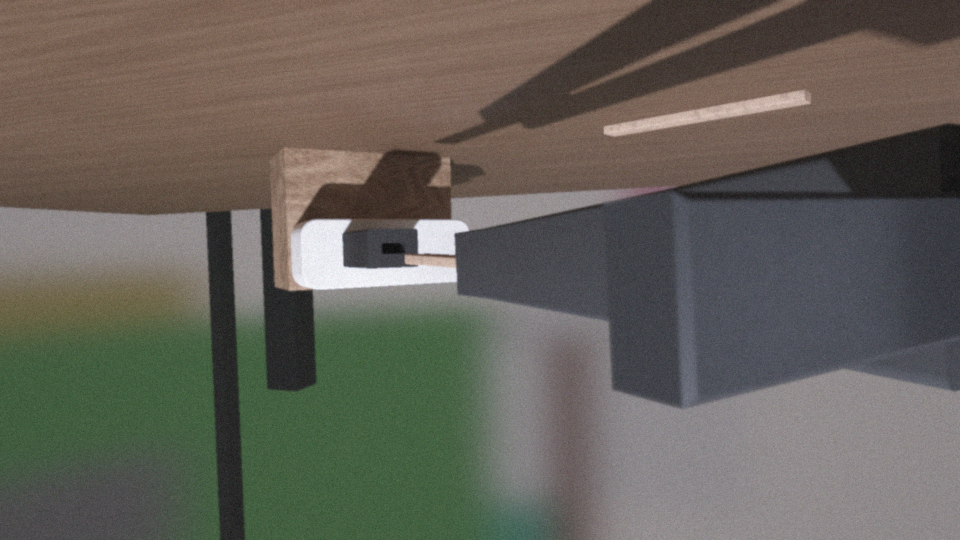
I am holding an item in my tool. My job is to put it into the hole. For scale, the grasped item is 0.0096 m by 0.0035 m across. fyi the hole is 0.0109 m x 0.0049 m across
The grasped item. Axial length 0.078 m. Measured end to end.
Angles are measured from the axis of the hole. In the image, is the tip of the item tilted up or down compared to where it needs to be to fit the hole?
up
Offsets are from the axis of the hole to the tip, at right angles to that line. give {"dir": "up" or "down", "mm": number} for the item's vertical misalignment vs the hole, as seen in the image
{"dir": "down", "mm": 4.2}
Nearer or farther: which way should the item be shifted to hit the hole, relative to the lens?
Farther
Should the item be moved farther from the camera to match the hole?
Yes
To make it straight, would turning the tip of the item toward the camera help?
No
